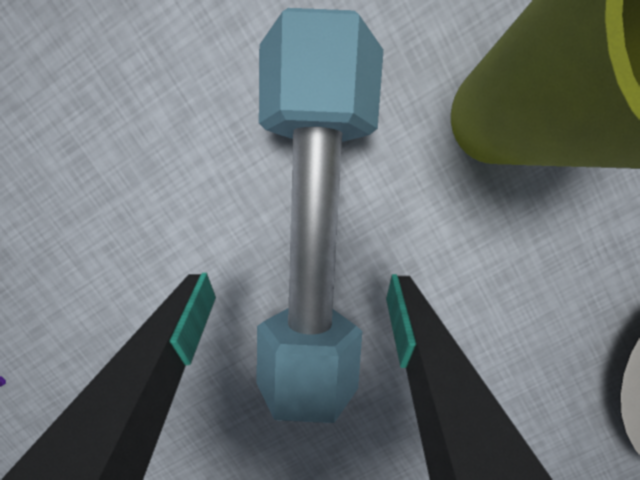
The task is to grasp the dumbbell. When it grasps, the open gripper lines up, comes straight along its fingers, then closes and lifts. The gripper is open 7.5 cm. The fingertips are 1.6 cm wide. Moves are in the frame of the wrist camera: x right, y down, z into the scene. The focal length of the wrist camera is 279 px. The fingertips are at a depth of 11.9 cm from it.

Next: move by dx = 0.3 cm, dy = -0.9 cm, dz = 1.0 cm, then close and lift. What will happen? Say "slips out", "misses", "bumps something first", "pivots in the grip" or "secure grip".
misses

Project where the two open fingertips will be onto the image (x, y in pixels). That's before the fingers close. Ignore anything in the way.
(227, 261) and (389, 262)

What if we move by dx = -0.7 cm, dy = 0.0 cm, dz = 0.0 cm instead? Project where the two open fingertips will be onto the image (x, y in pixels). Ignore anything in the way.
(195, 284) and (371, 286)

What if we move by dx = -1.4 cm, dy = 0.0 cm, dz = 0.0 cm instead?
(178, 284) and (354, 286)

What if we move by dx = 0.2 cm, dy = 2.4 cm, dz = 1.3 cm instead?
(226, 331) and (384, 333)

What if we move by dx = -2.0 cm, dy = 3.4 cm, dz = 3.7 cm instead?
(201, 335) and (335, 336)

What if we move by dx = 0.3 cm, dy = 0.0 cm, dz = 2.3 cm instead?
(235, 277) and (383, 278)
